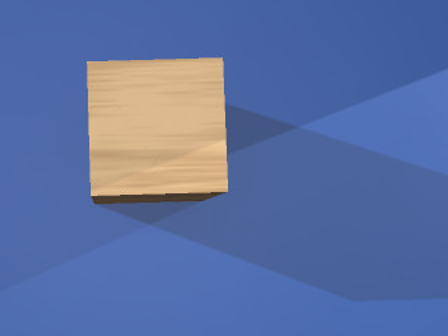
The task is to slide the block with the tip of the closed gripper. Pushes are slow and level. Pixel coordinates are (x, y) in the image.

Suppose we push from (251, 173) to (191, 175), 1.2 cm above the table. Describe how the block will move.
It slides, and turns clockwise by about 20° (seen from above).
